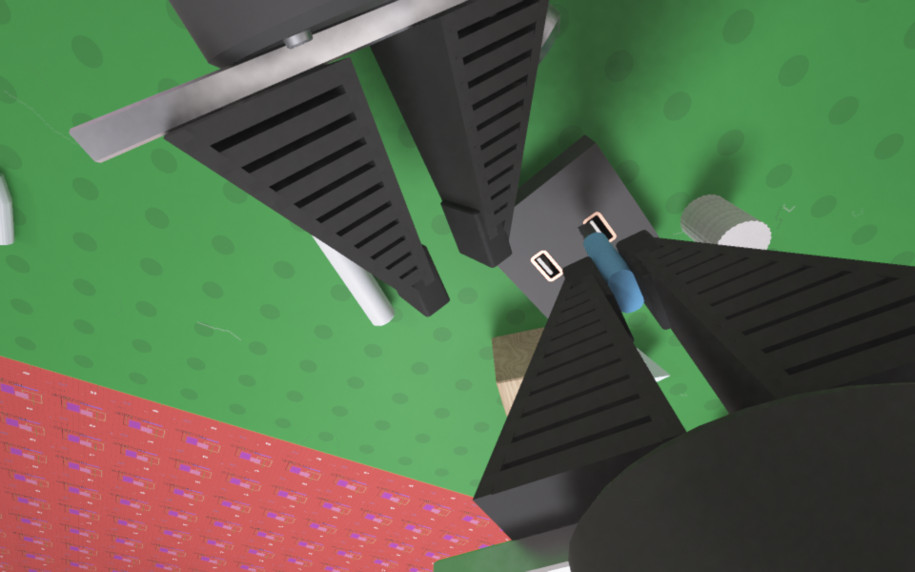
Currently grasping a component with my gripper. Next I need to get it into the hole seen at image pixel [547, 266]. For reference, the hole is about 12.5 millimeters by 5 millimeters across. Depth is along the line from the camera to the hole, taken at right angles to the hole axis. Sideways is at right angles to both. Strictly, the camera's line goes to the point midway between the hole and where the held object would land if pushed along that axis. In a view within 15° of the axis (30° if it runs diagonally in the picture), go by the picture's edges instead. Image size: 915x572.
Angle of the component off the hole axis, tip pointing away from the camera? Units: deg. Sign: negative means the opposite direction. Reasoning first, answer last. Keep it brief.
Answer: If it were straight, the component would be seen about 31° from end-on
It's seen about 30° from end-on
Its tail end leans 31 - 30 = 1° nearer to the camera, so its tip points further from the camera
=> 1
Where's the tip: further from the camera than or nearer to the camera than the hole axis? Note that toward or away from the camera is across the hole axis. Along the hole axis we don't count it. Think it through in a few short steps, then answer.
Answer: Tip at (589, 237), hole at (547, 266)
Gap along the axis ≈ 10.3 mm
Pushed straight in, it lands at (581, 225)
Its miss has a component of 21.2 px nearer to the camera
Scale that way ≈ 2.19 px/mm
Offset = 21.2 / 2.19 = 9.7 mm
=> Nearer
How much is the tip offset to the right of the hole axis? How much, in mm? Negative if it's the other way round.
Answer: 18.5
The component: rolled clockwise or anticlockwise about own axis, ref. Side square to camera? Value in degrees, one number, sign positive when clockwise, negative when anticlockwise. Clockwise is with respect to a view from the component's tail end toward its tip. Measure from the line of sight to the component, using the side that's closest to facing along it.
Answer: 8
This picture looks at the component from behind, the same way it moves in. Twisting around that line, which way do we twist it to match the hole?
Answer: Counterclockwise.
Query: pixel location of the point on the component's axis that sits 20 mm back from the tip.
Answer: (607, 263)
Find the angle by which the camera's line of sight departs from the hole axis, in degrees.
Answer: 32°
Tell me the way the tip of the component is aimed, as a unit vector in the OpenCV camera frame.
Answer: [0.02, -0.51, 0.86]
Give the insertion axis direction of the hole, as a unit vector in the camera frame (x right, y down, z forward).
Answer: [0.01, -0.53, 0.85]
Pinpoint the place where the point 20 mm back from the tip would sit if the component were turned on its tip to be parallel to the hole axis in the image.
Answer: (607, 265)
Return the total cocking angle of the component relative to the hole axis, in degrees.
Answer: 2°
